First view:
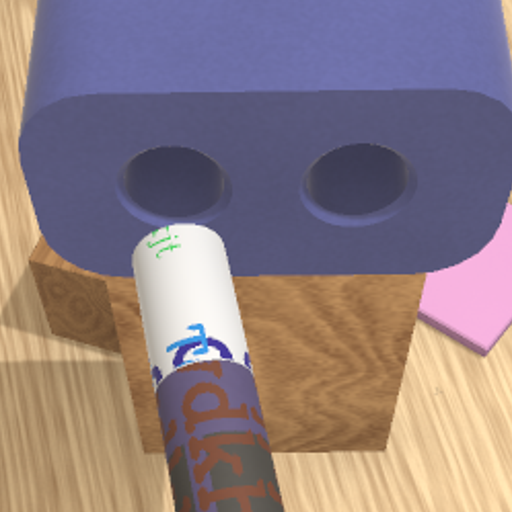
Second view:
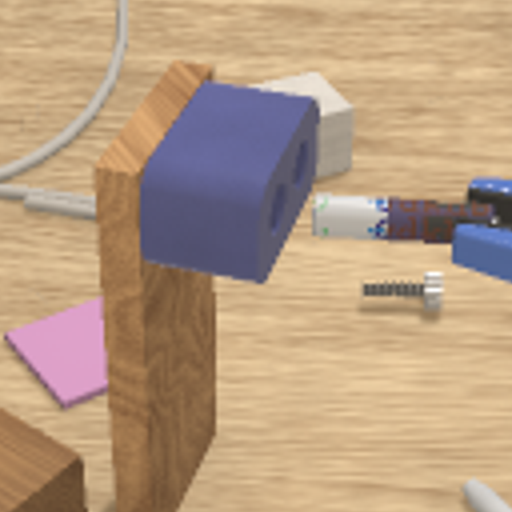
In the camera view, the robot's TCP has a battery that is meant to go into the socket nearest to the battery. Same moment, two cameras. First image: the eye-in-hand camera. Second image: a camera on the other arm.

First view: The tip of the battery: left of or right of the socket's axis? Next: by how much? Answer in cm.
Right, 0.1 cm

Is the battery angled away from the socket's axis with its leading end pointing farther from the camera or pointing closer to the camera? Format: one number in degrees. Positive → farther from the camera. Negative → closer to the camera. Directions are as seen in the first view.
1.3

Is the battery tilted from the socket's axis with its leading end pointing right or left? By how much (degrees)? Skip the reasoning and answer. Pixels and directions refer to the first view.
Left, 10.5 deg

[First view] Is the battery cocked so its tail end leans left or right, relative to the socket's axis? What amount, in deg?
Right, 10.5 deg

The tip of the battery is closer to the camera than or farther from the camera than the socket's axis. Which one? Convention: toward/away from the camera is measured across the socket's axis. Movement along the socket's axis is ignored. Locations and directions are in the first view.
Farther

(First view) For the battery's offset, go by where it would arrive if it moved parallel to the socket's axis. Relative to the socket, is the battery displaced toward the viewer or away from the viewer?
Away from the viewer
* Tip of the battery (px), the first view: [178, 253]
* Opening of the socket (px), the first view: [173, 189]
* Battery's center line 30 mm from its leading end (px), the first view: [224, 487]
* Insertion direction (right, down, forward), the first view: [0.00, -0.89, 0.45]
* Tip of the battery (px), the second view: [313, 215]
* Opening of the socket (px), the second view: [278, 208]
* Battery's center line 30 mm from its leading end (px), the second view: [435, 222]
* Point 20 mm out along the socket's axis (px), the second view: [357, 221]
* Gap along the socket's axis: 0.9 cm
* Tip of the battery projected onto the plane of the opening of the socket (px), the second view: [278, 209]
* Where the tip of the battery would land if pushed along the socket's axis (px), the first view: [180, 193]

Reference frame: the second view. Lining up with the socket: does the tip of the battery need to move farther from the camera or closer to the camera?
Closer

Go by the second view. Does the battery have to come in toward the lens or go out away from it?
in
